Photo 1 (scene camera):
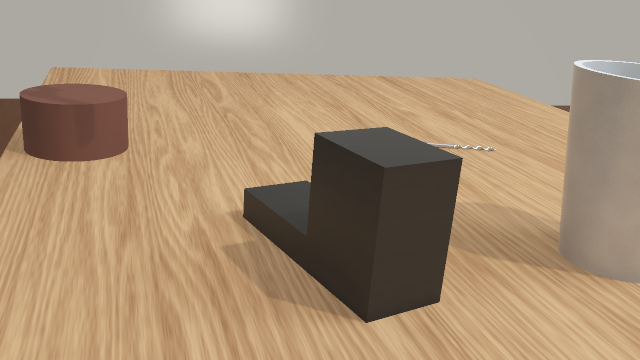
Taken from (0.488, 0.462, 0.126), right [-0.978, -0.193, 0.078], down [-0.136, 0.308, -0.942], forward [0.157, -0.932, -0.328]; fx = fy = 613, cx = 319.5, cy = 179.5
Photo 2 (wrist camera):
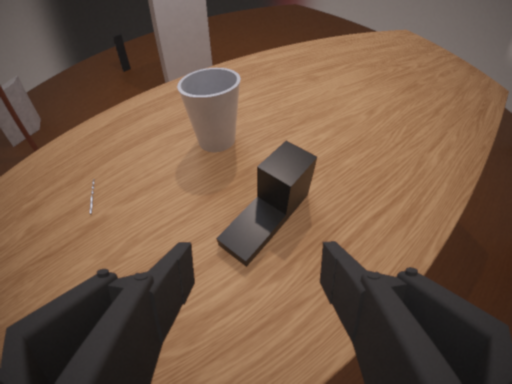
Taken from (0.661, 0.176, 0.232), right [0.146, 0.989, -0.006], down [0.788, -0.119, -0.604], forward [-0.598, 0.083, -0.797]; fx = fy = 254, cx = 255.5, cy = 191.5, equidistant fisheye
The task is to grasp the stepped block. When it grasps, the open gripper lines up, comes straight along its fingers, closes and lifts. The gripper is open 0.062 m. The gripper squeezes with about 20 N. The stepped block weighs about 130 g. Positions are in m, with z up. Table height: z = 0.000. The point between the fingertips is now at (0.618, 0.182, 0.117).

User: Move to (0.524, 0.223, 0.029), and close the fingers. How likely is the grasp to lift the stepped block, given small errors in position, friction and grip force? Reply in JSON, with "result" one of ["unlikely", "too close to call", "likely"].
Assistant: {"result": "unlikely"}
